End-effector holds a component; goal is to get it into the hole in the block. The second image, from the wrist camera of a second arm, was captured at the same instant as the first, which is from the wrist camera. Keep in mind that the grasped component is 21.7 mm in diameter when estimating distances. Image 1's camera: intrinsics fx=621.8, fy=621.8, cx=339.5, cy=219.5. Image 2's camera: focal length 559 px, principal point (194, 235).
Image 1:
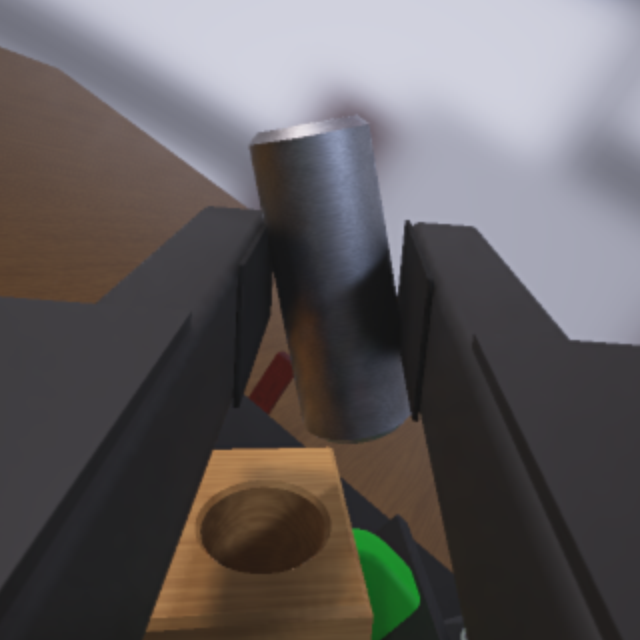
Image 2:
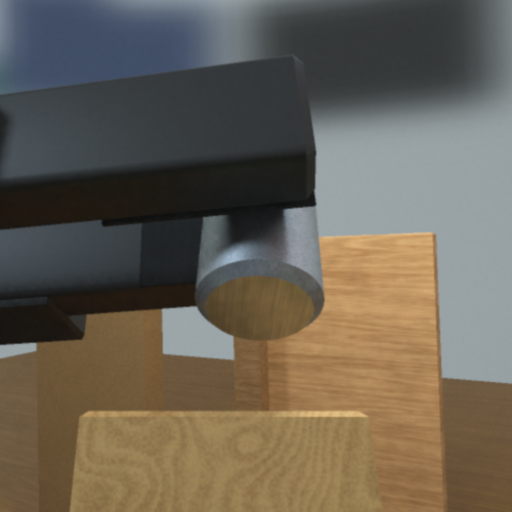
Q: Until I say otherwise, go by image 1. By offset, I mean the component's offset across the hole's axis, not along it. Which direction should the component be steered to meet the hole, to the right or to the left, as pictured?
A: It should be steered to the left.
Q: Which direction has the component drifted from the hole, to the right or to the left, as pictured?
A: It has drifted to the right.
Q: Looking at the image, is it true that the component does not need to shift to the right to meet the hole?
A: Yes
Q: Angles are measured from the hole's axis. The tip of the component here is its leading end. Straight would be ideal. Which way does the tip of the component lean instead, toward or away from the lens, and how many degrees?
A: Toward the lens, 3°
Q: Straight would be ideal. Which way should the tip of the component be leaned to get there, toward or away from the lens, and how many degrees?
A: Away from the lens, 3°
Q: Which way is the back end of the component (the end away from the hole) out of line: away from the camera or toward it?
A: Away from the camera
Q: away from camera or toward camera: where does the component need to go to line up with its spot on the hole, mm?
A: toward camera, 10.6 mm
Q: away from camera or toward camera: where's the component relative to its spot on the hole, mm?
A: away from camera, 10.6 mm
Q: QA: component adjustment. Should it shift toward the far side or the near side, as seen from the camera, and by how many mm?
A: Near side, 10.6 mm
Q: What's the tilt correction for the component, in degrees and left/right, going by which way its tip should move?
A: 14° left
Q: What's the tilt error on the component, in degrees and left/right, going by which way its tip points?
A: 14° right
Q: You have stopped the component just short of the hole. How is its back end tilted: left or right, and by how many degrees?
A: Left, 14°
